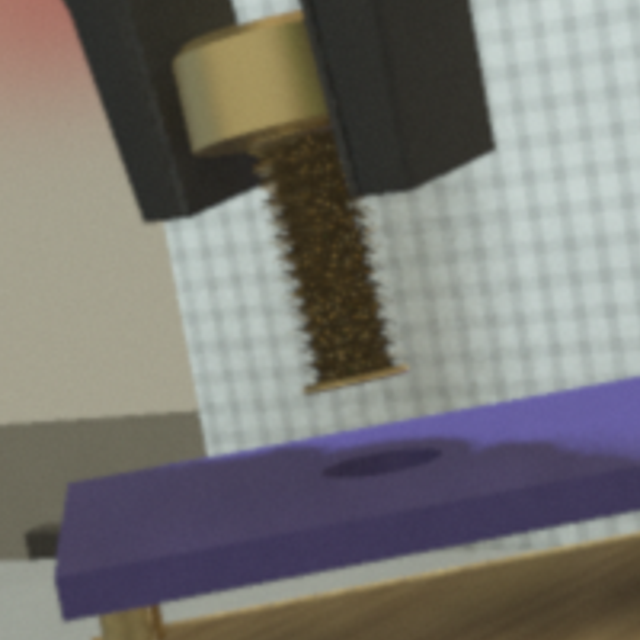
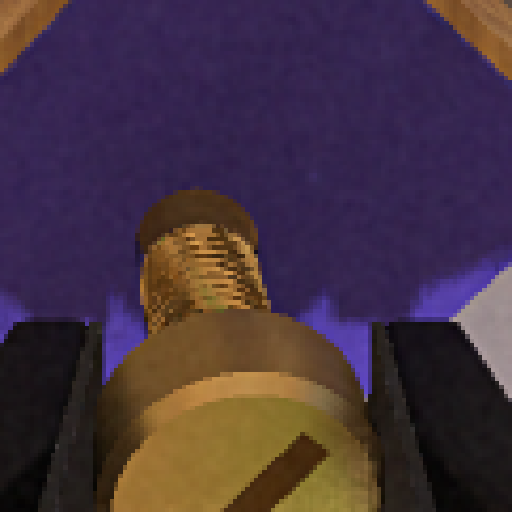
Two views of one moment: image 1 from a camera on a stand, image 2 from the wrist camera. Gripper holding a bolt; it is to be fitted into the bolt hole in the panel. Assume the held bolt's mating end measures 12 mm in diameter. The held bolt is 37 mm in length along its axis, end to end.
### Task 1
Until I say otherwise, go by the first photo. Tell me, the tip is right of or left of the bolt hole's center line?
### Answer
left
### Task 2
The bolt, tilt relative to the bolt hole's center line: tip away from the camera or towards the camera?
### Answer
towards
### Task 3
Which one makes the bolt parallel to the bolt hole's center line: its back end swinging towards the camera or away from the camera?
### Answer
towards
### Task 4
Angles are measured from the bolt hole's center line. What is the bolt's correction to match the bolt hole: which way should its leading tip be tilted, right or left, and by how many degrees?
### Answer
Left, 3 degrees
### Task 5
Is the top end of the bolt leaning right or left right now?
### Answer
Left
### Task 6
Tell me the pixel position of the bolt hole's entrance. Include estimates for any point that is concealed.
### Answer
[381, 463]
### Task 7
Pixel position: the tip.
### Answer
[357, 384]
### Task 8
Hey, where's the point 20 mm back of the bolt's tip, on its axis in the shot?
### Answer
[315, 195]
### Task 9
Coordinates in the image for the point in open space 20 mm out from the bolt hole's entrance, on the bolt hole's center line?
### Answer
[349, 276]
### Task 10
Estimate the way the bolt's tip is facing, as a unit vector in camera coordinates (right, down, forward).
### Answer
[0.22, 0.97, 0.10]
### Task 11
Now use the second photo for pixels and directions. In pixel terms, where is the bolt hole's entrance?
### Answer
[196, 247]
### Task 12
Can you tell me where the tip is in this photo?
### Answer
[199, 274]
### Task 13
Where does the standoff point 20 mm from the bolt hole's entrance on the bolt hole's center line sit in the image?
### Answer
[191, 338]
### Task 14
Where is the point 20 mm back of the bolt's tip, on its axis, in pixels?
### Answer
[221, 386]
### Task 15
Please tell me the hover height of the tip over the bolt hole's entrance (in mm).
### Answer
8.8
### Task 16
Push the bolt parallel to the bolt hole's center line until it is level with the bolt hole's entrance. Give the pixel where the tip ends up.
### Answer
[201, 237]
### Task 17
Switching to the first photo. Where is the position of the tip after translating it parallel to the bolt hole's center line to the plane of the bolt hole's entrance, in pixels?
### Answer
[371, 465]
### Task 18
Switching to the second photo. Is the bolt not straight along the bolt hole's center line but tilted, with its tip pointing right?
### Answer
no
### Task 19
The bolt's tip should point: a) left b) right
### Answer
b
